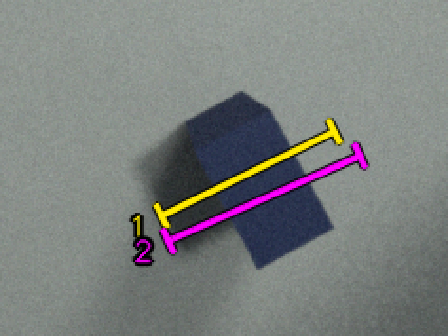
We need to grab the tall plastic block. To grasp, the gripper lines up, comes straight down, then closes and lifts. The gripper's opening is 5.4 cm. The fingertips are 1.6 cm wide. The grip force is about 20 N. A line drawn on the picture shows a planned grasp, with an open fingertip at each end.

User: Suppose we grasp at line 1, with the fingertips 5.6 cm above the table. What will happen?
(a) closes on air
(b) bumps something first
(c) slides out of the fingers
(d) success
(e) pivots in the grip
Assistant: d
